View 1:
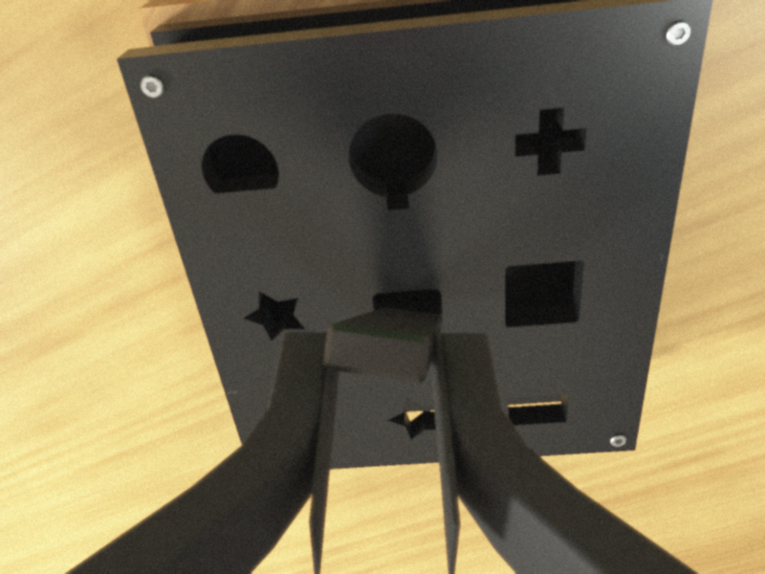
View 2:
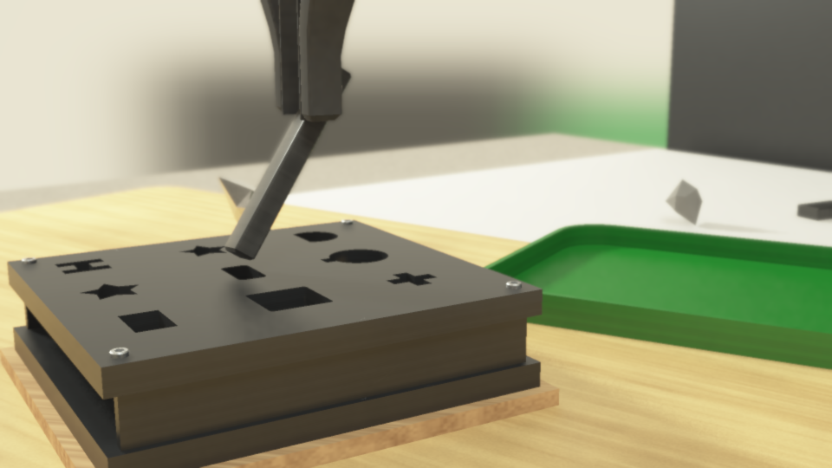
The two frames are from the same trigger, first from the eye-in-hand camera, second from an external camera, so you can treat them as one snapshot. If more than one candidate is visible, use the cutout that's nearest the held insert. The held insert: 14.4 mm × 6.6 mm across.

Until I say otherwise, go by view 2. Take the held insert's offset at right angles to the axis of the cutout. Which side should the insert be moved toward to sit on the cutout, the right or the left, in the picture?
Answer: right
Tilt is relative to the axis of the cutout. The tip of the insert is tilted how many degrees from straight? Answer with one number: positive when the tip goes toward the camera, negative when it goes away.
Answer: +17°
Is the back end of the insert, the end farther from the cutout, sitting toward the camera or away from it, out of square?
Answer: Away from it
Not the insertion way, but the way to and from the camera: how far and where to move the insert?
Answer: 1.0 mm farther from the camera
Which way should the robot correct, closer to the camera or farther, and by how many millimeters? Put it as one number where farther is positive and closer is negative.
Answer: +1.0 mm
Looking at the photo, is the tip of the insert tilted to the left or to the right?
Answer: To the left.
